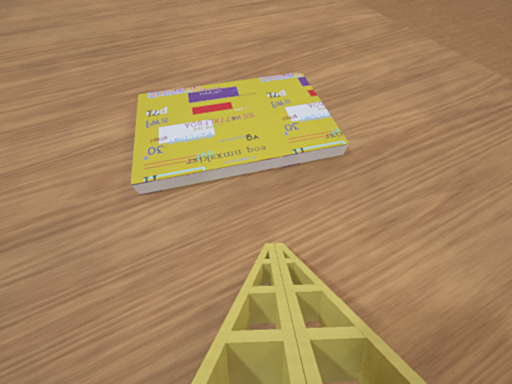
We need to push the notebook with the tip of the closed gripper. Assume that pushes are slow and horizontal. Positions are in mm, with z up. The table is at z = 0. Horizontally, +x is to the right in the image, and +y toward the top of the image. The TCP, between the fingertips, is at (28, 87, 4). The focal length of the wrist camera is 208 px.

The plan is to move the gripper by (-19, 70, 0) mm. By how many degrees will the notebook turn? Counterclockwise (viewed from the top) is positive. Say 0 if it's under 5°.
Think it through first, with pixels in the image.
The push goes from (273, 250) to (241, 147).
In the image, it goes mostly up.
The center of mass is at (234, 123).
The push's line passes through the center of mass.
Pushing up, through the center of mass, slides it with almost no turn.
Answer: 0
